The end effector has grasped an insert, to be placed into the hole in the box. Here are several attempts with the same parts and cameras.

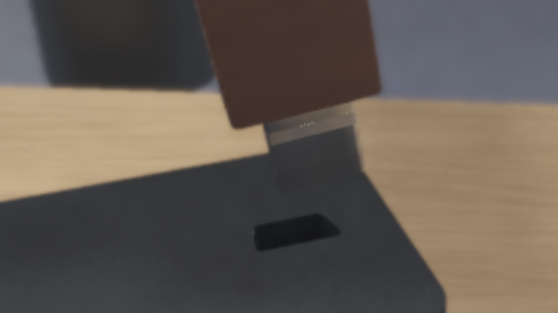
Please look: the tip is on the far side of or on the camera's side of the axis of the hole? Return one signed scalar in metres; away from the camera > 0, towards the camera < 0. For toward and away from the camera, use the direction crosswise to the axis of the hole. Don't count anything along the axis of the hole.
-0.0040
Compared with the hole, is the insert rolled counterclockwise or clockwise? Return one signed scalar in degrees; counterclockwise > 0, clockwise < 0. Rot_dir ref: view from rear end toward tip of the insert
-5
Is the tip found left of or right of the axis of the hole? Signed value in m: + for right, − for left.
0.0039
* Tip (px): [318, 169]
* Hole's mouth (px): [293, 231]

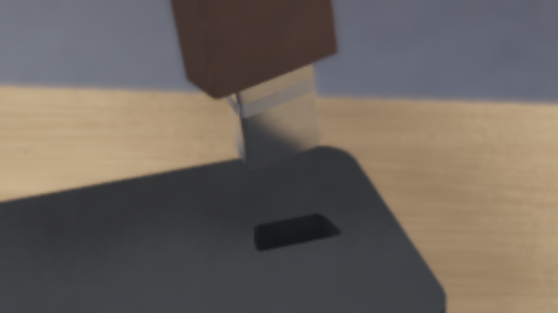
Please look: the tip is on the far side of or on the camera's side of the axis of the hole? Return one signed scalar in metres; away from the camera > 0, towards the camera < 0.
0.0048
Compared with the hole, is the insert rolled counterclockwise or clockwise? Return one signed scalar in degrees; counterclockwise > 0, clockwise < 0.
16
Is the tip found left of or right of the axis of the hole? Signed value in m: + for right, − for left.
-0.0012
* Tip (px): [276, 150]
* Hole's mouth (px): [293, 231]

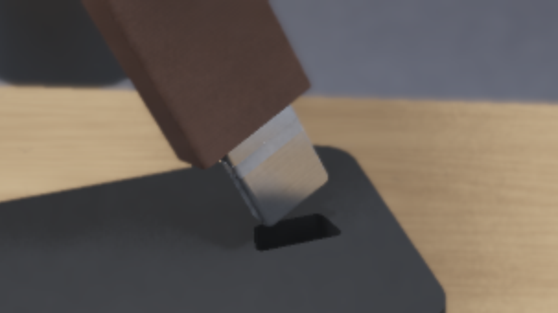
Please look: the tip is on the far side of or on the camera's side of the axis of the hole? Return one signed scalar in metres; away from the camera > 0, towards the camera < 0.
0.0016
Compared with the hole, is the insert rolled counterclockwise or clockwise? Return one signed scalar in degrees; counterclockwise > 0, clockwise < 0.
20
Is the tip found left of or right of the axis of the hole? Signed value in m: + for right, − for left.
-0.0003
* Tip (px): [288, 199]
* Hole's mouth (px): [293, 231]

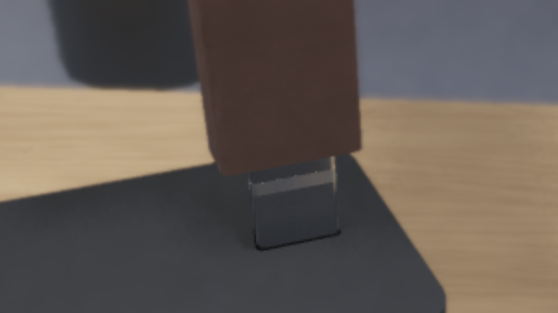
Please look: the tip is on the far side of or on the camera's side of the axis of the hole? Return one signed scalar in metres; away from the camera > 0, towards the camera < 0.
0.0000
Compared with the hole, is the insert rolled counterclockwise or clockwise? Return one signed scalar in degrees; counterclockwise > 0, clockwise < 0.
0
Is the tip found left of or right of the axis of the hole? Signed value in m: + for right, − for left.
0.0000
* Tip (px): [293, 230]
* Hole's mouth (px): [293, 231]

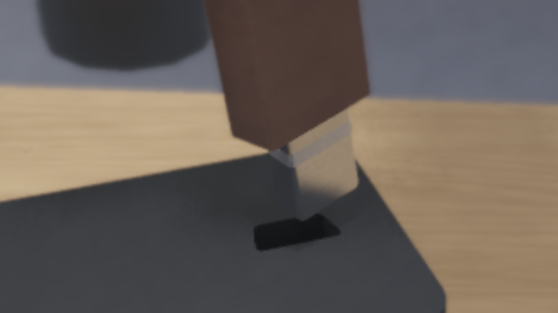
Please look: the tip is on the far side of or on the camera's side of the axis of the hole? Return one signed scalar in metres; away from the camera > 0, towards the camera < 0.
0.0010
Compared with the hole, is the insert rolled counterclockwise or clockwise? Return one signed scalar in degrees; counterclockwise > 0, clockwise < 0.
29
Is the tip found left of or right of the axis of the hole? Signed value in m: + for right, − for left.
0.0034
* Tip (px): [316, 197]
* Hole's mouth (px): [293, 231]

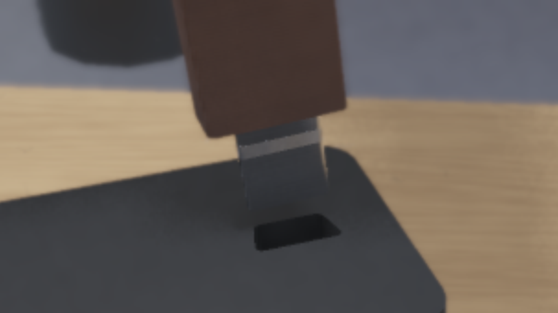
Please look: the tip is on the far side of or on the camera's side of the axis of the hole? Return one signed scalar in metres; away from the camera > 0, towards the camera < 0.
0.0042
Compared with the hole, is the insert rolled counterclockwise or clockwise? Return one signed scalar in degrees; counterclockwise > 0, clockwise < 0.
0
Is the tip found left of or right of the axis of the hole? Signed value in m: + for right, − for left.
-0.0008
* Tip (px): [284, 192]
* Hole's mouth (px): [293, 231]

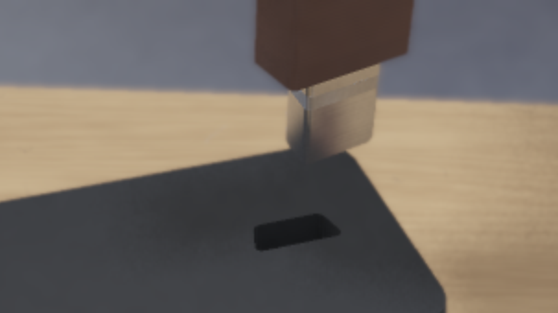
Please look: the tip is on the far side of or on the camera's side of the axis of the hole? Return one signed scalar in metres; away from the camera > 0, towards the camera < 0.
-0.0019
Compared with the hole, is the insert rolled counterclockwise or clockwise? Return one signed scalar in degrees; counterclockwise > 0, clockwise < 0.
21
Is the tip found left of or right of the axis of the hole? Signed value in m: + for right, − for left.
0.0051
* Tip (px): [325, 142]
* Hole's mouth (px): [293, 231]

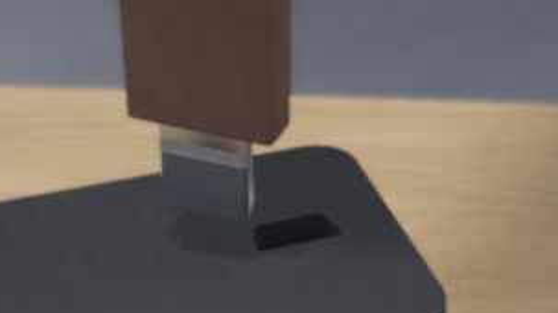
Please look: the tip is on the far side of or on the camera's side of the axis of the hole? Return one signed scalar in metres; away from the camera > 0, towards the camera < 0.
-0.0027
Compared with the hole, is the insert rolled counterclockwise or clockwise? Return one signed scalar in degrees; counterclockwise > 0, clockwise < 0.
-35
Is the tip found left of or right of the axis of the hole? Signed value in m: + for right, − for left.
-0.0102
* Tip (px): [212, 206]
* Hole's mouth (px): [293, 231]
